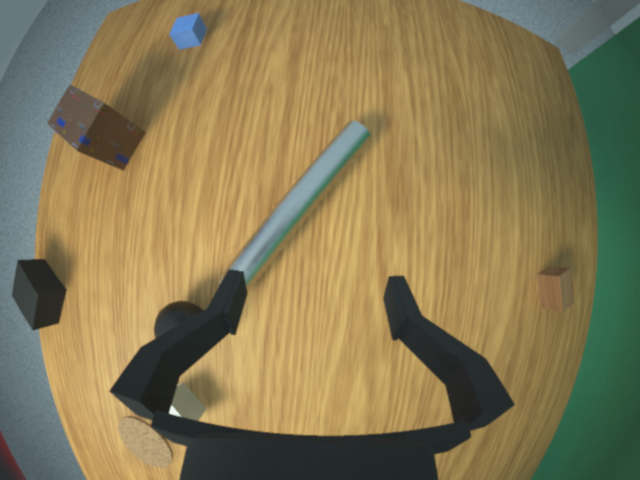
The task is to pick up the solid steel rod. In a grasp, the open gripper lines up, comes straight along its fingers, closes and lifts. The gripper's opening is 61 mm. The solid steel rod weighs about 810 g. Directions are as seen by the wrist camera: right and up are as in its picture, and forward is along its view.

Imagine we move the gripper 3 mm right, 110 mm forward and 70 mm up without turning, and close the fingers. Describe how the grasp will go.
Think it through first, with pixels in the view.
Open fingertips: (285, 179) and (357, 182)
Their height above the table: 15 mm
Way in: clear.
The fingers overlap it by 20 mm from their tips.
They meet a corner or a slope.
That's too steep for friction to hold.
Answer: It slips out of the fingers as they lift.

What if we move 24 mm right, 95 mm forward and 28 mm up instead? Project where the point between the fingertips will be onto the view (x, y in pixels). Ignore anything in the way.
(348, 229)

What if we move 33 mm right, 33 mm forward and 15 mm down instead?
(375, 300)
